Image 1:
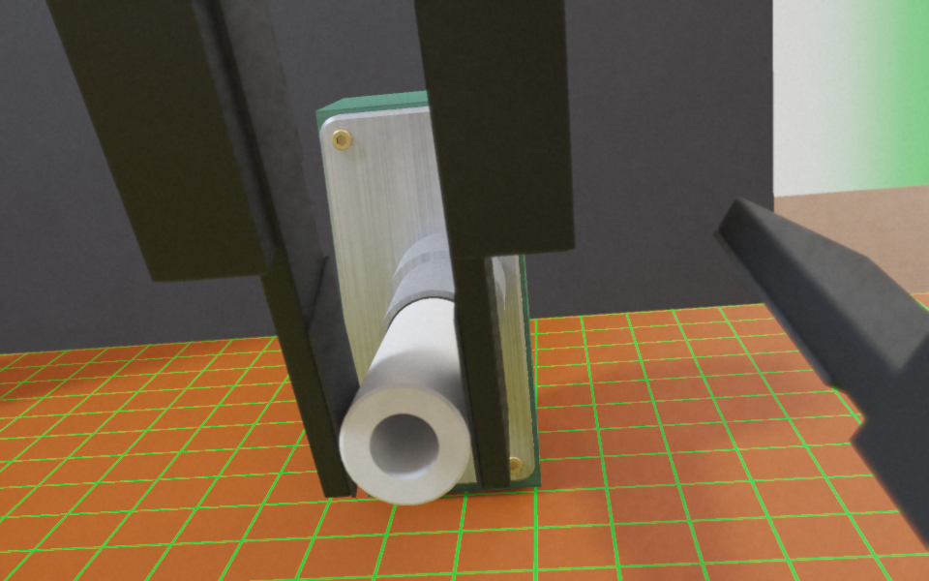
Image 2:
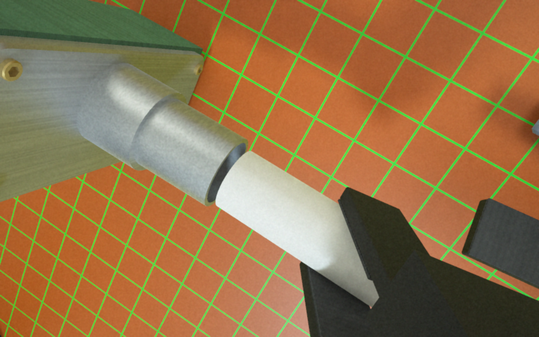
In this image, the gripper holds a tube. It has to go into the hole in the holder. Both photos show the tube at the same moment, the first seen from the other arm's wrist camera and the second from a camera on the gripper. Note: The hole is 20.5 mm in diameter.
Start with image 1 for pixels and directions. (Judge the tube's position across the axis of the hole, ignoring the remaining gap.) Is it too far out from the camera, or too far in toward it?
Too far in toward the camera, 1.0 mm.

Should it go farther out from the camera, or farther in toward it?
Farther out from the camera, 1.0 mm.

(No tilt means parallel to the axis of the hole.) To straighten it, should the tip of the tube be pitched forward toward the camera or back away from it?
The tip should be pitched forward toward the camera.
